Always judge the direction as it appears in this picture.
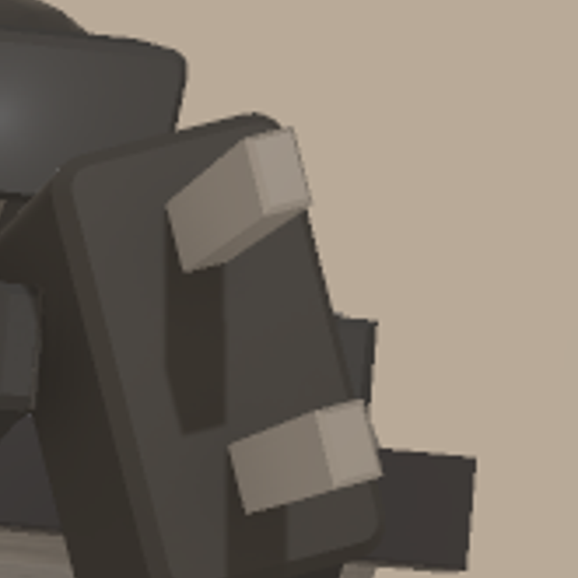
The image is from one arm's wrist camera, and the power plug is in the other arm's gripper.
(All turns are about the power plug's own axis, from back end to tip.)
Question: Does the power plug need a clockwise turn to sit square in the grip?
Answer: Yes
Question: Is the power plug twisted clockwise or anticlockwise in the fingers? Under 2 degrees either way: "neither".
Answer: Anticlockwise
